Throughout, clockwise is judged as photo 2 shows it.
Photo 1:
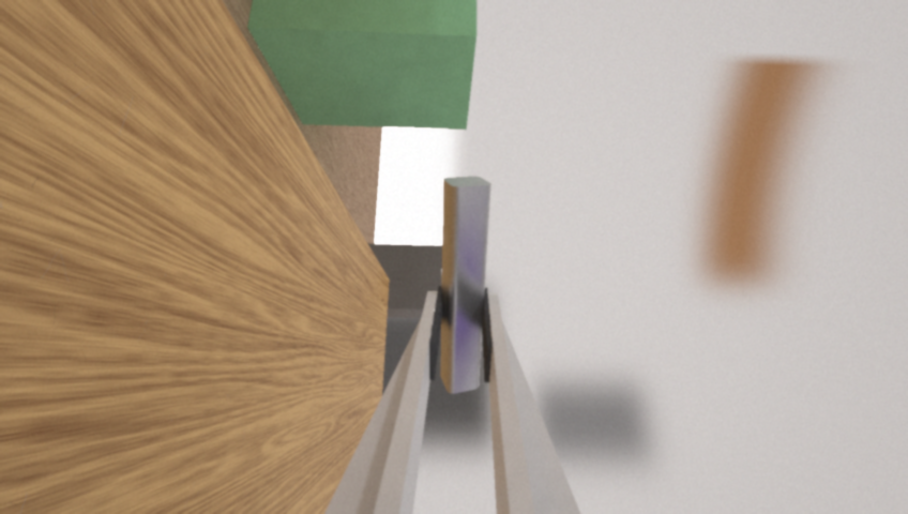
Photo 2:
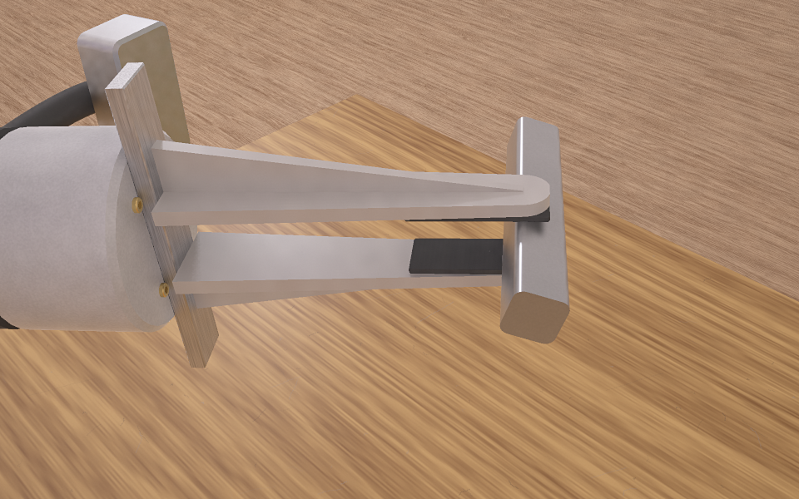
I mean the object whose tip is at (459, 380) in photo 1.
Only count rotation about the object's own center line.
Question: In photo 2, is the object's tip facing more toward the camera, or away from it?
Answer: Toward
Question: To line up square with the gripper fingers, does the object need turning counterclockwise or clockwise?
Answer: Counterclockwise
